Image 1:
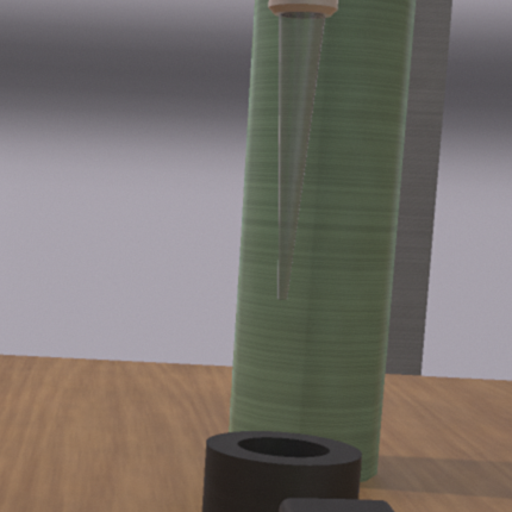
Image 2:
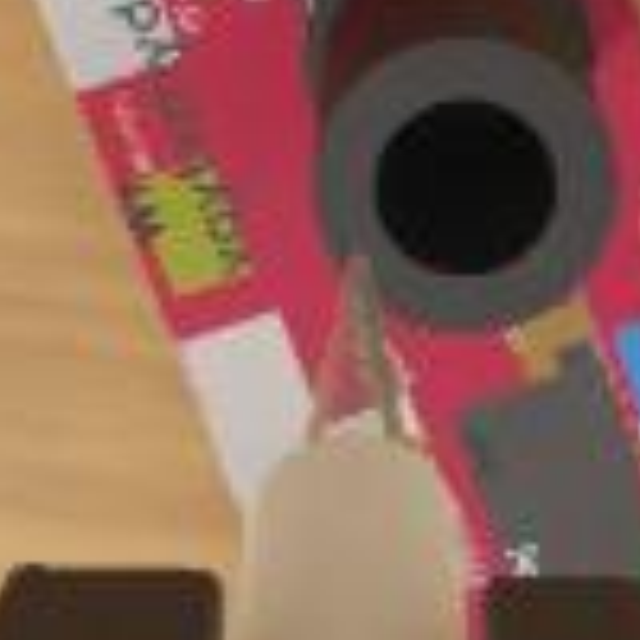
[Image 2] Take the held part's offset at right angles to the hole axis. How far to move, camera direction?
1.4 mm away from the camera.

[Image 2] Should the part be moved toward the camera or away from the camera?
away from the camera

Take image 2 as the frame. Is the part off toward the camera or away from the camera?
toward the camera

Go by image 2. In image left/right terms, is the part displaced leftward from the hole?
Yes
